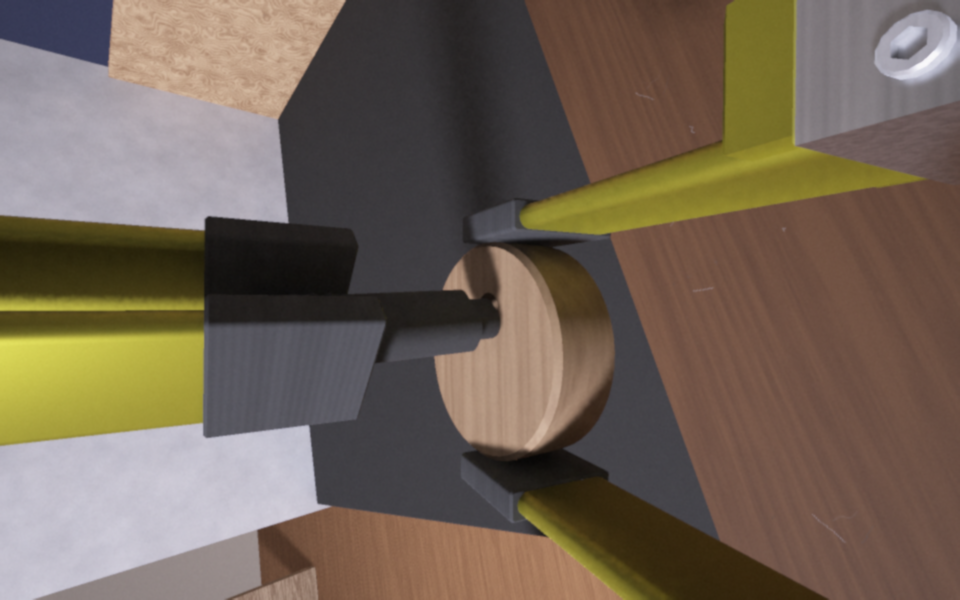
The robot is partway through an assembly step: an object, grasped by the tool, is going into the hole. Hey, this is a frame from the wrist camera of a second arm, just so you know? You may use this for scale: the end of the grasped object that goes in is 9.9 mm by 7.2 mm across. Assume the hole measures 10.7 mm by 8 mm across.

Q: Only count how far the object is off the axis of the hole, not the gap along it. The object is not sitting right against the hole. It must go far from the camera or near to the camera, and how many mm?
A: Far from the camera, by 1 mm.

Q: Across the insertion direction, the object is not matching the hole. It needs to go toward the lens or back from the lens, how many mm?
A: Back from the lens, 1 mm.

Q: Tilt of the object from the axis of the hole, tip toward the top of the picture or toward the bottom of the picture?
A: up

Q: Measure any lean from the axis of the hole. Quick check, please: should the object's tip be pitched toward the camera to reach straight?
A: No

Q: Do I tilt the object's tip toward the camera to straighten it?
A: No.

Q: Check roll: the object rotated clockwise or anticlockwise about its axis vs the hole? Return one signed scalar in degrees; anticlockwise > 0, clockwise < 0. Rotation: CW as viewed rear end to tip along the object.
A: +46

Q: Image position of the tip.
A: x=489, y=318

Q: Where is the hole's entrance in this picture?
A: x=488, y=315

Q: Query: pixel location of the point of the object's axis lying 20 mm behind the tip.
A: x=407, y=324

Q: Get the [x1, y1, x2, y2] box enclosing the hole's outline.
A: [478, 292, 498, 338]

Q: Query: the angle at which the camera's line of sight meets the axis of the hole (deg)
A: 55 degrees

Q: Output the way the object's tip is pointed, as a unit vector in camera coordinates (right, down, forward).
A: [0.85, -0.05, 0.52]

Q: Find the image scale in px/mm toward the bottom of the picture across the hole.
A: 4.3

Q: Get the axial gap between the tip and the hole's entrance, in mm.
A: 0 mm

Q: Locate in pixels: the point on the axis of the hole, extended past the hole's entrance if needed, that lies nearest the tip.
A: x=486, y=315

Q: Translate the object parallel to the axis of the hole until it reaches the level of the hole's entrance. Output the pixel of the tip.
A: x=491, y=318

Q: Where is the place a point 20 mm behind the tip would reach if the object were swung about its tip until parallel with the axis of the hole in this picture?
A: x=409, y=319
